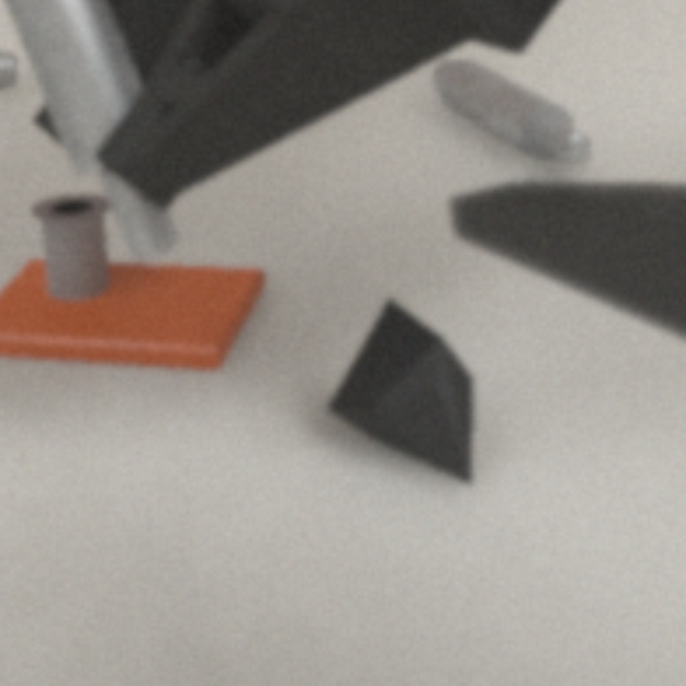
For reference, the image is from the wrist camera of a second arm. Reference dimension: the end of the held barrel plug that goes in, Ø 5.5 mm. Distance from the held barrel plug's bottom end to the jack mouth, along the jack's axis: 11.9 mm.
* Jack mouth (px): [72, 207]
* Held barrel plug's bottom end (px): [158, 252]
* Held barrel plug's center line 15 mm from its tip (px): [105, 122]
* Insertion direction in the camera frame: [0.07, 0.97, 0.25]
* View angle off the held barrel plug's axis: 80 degrees
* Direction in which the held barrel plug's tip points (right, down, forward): [0.37, 0.93, 0.06]
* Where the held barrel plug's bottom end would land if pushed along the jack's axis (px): [165, 355]
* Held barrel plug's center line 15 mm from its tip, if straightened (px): [148, 118]
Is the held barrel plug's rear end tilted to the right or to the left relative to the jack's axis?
Left
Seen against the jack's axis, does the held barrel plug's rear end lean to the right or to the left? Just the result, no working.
Left
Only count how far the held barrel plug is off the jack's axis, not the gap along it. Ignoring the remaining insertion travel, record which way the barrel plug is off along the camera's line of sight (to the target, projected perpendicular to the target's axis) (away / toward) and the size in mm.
Toward, 50.5 mm
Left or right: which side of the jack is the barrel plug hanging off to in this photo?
right
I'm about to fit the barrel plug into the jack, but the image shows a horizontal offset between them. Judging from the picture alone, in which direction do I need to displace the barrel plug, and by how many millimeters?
Left, 9.9 mm.
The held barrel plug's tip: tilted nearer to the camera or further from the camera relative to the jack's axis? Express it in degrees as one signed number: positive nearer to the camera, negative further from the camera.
11
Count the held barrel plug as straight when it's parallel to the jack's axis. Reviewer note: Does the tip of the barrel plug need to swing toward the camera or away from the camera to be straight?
The tip needs to swing 11° away from the camera.
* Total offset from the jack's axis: 51.5 mm
